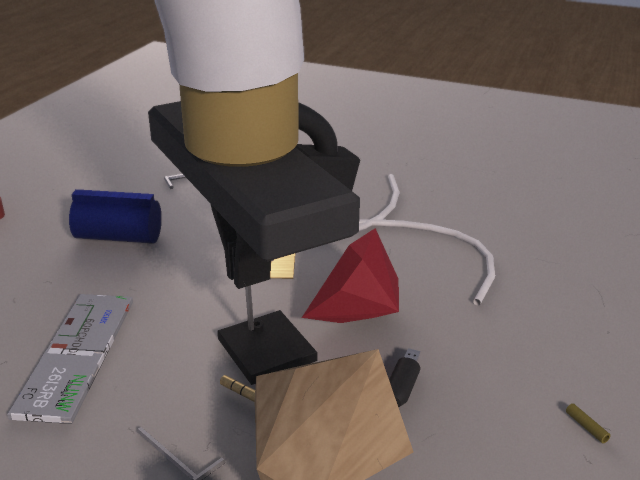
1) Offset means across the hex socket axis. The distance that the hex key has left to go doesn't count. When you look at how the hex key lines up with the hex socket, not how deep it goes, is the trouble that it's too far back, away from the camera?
No
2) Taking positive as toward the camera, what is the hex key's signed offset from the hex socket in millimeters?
+5.7 mm
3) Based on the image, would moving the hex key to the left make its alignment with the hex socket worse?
Yes
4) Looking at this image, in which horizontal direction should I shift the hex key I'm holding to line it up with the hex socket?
To the right.
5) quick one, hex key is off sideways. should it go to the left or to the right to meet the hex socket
to the right
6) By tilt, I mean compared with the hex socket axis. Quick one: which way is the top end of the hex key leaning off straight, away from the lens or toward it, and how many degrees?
Toward the lens, 6°
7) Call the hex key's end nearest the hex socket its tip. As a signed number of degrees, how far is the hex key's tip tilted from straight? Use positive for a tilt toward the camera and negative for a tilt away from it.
-6°
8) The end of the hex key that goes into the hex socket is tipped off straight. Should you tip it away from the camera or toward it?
toward
